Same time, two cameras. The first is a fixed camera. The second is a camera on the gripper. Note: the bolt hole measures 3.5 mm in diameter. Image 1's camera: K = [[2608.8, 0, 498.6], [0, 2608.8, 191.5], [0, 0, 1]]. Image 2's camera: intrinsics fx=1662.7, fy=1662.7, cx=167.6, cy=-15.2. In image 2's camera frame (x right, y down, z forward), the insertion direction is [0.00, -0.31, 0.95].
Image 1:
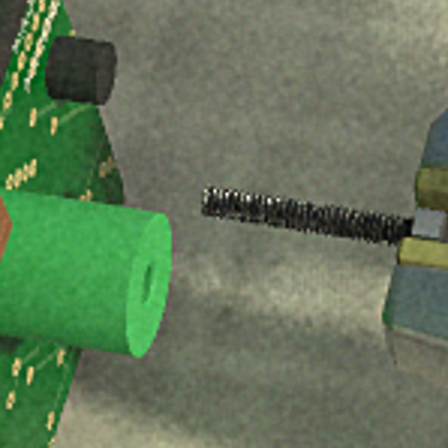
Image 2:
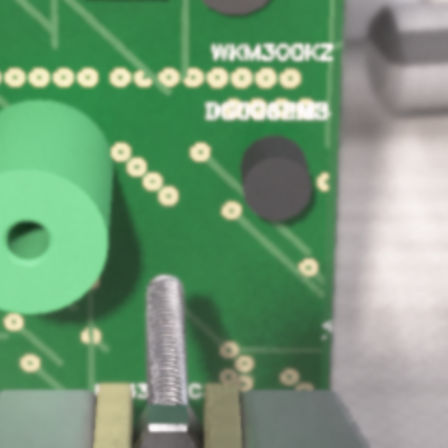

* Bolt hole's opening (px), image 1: (149, 284)
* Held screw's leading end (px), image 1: (205, 200)
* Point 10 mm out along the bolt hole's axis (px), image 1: (260, 302)
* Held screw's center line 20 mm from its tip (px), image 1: (422, 234)
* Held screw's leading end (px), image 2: (165, 290)
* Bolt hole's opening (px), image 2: (27, 242)
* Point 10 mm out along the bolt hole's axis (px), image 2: (16, 303)
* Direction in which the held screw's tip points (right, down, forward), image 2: [-0.01, -0.33, 0.94]
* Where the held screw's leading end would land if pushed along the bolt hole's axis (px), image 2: (165, 281)
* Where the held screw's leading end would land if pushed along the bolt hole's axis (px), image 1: (188, 198)
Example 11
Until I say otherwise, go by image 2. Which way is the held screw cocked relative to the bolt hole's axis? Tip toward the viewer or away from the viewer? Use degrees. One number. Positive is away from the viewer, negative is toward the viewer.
-1
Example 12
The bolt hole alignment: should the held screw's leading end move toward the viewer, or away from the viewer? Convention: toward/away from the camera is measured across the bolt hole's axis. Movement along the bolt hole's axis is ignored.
Toward
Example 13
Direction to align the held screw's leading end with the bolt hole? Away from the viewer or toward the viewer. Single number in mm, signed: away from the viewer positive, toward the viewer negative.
-2.4
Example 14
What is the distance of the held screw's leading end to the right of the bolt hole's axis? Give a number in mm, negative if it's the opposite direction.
11.2
